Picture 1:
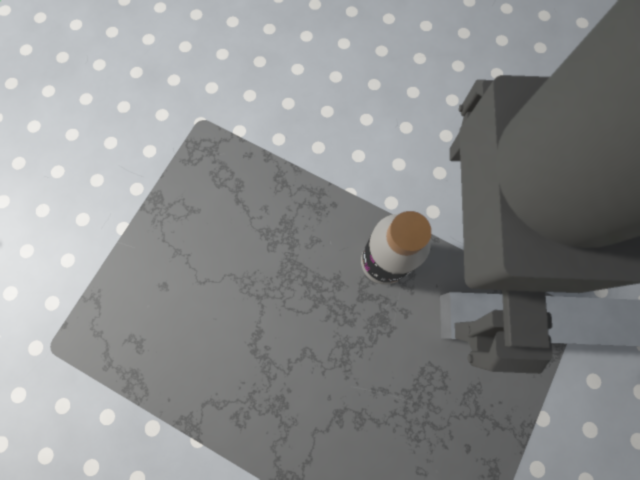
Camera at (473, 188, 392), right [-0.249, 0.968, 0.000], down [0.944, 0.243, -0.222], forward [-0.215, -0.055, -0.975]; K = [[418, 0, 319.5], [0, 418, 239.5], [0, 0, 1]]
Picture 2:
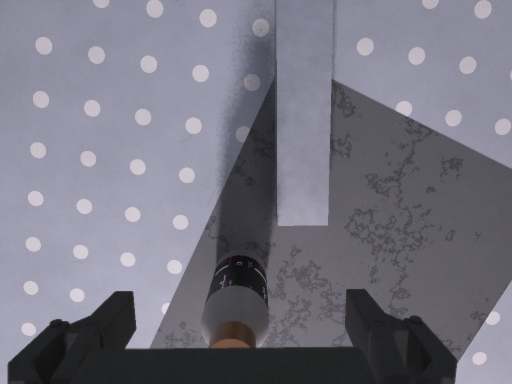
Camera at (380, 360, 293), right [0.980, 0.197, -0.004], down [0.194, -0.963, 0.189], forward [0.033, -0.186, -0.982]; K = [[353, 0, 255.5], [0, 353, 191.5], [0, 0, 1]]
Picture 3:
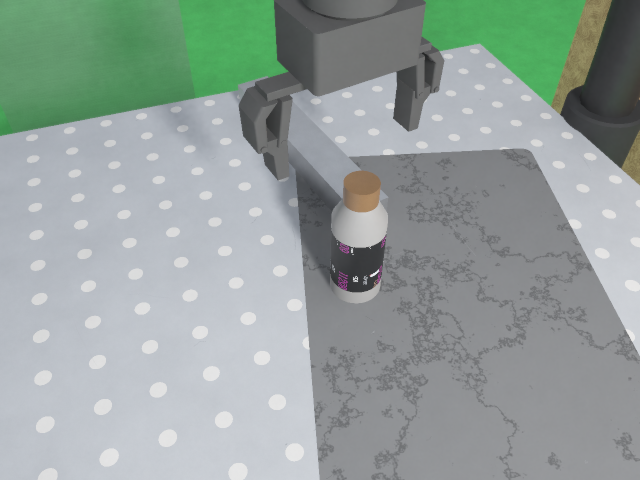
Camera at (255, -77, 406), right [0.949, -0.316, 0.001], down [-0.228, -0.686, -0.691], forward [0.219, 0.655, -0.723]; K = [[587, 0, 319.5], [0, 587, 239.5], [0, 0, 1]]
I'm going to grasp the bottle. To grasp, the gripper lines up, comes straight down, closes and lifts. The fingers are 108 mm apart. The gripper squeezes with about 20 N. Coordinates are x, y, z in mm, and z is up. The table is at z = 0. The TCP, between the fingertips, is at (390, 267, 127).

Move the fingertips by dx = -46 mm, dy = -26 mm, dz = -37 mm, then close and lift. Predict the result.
A finger hits the bottle on the way in.

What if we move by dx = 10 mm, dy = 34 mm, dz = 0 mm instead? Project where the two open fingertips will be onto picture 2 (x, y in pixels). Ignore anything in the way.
(163, 253) and (381, 251)

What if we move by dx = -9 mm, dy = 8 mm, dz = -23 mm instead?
(134, 274) and (323, 272)

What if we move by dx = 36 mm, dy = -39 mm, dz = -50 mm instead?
(204, 334) and (364, 333)

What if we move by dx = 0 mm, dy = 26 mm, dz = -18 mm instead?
(152, 251) and (349, 249)

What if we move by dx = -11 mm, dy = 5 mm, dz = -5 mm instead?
(118, 294) and (325, 292)

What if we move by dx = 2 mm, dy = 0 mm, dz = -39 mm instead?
(160, 279) and (334, 277)

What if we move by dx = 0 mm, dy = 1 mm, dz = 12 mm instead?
(126, 322) and (351, 320)

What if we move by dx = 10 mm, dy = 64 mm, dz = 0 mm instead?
(172, 195) and (397, 192)
